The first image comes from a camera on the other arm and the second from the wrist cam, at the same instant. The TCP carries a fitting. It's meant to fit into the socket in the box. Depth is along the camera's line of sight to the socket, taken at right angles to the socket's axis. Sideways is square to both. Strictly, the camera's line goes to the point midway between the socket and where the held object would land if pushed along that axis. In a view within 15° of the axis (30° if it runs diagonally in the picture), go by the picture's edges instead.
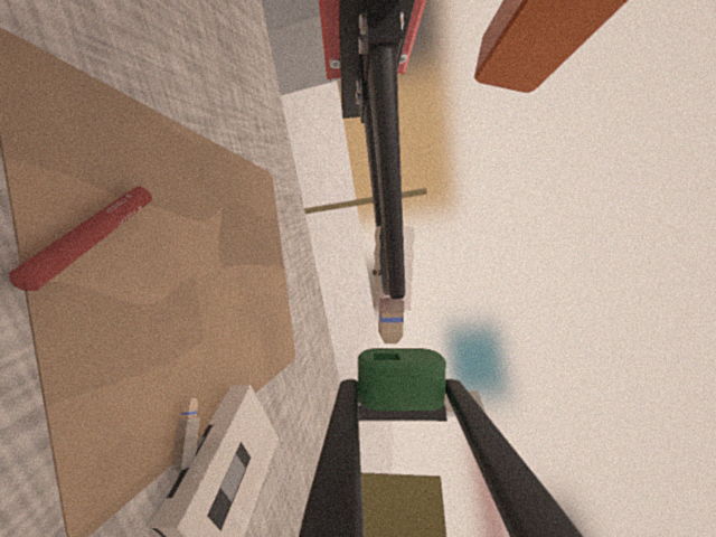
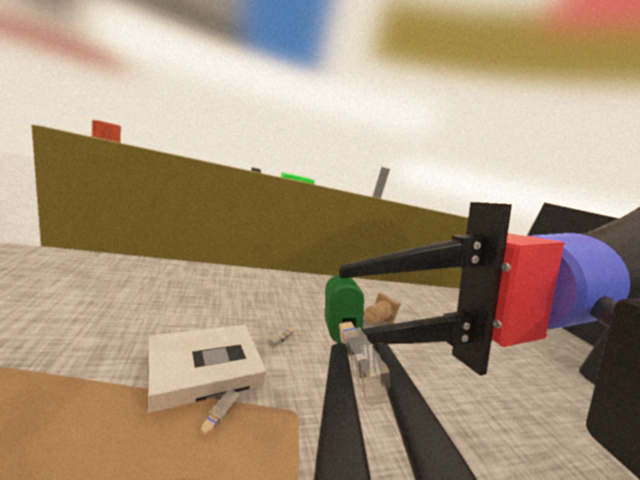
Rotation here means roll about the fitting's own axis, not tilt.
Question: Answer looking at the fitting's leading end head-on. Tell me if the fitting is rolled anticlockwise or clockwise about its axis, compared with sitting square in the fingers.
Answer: Clockwise
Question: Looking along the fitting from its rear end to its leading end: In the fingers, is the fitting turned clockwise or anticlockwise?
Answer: Anticlockwise
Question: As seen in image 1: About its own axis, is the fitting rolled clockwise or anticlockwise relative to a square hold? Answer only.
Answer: Anticlockwise
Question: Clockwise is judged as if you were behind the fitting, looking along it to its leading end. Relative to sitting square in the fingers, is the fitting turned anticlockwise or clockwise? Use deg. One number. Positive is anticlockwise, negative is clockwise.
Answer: 7
